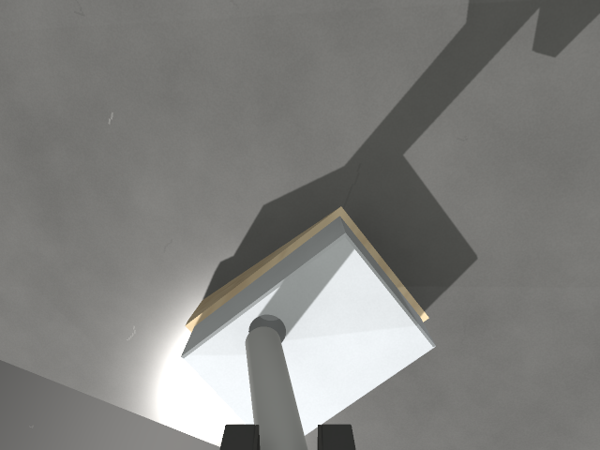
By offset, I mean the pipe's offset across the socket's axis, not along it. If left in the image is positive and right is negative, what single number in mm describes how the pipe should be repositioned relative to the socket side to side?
-1 mm
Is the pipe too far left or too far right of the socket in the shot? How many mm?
Left, 1 mm
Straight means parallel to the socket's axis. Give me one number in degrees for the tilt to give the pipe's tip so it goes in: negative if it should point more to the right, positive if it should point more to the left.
-8.9°
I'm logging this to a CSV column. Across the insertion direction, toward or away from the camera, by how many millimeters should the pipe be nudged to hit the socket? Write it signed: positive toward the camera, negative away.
3
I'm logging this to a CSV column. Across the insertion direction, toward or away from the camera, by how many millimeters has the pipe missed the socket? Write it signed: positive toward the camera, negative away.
-3
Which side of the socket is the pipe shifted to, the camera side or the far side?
The far side, 3 mm.
